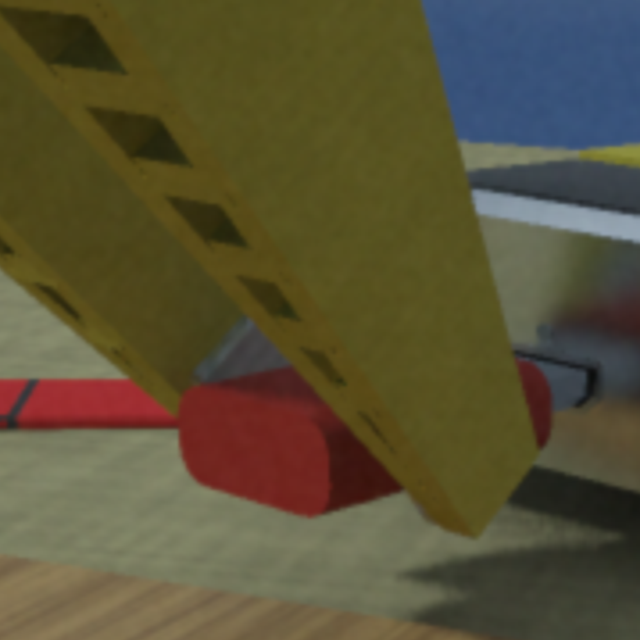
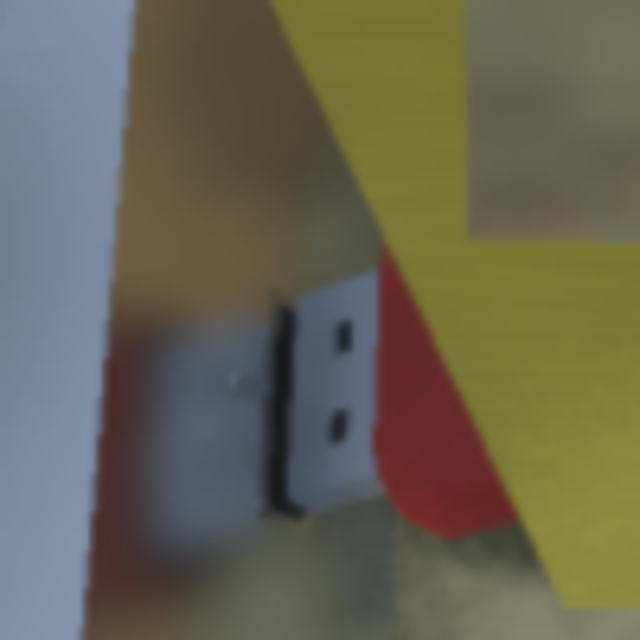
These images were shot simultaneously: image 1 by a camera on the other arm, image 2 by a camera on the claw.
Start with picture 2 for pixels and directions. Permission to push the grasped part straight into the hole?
Yes. It's lined up and straight, so slide it straight in.
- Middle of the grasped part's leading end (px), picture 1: (537, 379)
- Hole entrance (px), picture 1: (545, 378)
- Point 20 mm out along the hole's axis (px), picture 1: (415, 411)
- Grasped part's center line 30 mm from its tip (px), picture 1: (330, 431)
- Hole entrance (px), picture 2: (297, 416)
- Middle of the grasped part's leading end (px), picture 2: (313, 410)
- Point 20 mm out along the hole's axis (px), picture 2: (552, 335)
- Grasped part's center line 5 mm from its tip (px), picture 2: (373, 391)
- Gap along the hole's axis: 1.4 mm
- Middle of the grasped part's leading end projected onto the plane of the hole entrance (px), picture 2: (297, 415)
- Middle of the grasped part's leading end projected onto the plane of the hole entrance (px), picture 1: (545, 377)
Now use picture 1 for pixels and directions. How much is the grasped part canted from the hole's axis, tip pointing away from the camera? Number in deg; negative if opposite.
0
